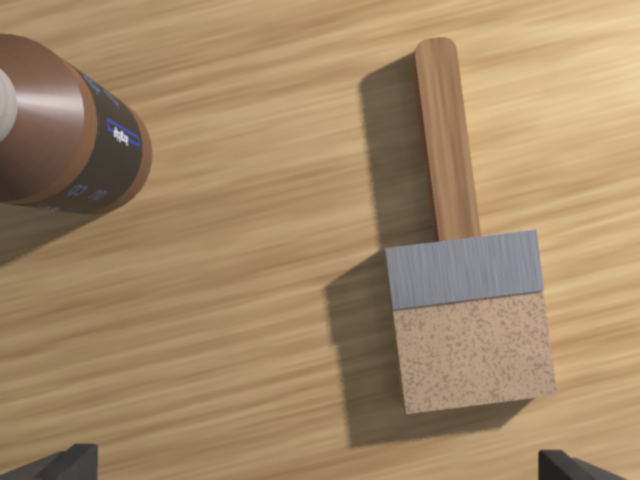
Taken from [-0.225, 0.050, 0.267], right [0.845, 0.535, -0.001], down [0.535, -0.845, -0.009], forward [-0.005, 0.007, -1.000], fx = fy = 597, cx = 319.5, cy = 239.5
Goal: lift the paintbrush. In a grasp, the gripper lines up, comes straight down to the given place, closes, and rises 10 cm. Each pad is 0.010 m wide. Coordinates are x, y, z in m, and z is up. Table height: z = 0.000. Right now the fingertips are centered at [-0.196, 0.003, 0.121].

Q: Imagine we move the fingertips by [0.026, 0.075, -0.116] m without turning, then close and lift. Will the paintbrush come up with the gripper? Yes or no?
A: Yes

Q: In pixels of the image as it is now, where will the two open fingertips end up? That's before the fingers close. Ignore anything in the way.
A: [338, 258] and [582, 261]

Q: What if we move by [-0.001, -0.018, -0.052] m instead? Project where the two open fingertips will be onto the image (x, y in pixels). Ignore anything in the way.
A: [124, 455] and [448, 459]

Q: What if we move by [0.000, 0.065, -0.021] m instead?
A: [250, 245] and [633, 250]

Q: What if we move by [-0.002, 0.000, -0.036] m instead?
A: [135, 422] and [487, 427]

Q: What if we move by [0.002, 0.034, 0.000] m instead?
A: [182, 355] and [620, 361]

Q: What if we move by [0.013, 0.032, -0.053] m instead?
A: [243, 348] and [565, 352]

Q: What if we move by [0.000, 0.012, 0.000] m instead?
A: [124, 427] and [562, 433]
